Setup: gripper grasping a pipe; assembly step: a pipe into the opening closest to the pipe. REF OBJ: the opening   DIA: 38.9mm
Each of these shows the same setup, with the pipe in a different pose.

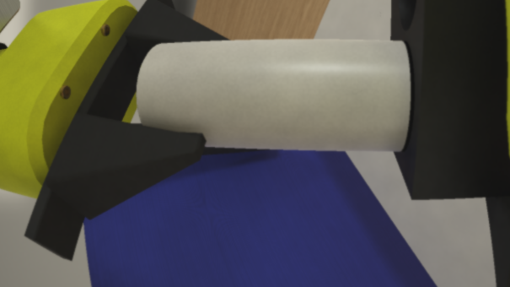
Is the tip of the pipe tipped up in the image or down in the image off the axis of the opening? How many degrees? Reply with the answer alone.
0°
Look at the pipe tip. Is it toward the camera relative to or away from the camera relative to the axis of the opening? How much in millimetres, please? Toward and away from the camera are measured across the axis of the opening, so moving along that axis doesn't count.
0.0 mm
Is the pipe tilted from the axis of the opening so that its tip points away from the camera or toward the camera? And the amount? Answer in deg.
0°
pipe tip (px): (399, 96)
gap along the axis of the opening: 1.2 mm

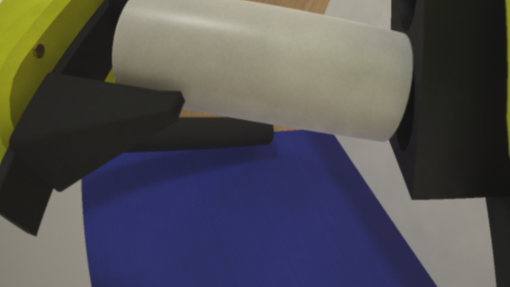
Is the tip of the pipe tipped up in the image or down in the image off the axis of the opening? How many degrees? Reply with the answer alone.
9° down
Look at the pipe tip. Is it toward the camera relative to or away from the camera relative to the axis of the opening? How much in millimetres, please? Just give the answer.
0.6 mm toward
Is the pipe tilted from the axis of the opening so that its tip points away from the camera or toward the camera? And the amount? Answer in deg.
11° away
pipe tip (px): (389, 87)
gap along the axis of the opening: 4.9 mm

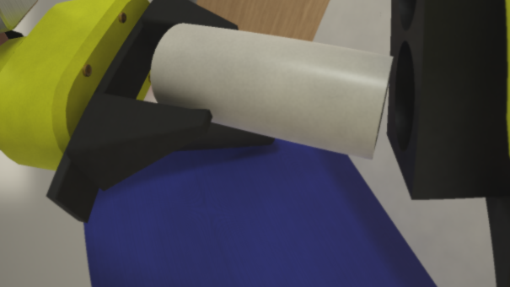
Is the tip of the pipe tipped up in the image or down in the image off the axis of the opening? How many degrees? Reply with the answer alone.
11° down
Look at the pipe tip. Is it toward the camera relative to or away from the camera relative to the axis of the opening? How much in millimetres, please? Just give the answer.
6.0 mm away
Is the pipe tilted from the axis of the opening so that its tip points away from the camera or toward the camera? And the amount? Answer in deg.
8° toward
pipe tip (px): (383, 108)
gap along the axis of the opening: 6.3 mm
